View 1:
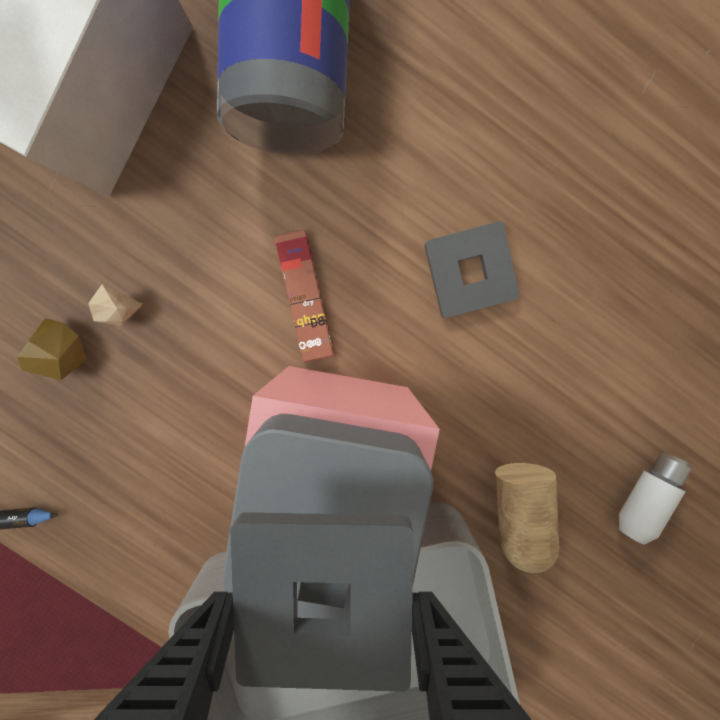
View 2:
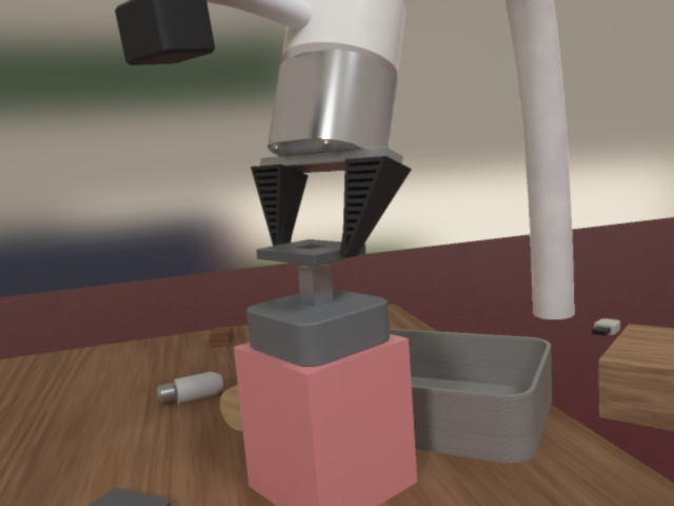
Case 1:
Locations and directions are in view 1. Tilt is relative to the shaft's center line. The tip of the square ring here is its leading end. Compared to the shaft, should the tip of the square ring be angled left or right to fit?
Left.
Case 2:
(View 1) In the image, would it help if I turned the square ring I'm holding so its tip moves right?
No
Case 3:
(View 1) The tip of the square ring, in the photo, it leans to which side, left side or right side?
right
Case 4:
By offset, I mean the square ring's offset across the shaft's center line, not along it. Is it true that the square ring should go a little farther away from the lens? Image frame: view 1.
Yes
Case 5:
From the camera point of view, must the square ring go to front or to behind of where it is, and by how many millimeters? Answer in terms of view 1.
To behind, 1 mm
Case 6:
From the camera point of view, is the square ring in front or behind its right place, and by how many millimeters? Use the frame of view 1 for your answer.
In front, 1 mm
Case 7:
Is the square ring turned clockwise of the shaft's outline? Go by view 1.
No.
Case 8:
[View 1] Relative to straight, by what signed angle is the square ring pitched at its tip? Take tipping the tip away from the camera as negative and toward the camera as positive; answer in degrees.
+2°
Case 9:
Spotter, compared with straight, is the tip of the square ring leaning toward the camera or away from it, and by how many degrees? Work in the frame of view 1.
Toward the camera, 2°
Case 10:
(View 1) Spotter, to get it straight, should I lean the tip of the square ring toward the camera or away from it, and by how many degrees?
Away from the camera, 2°
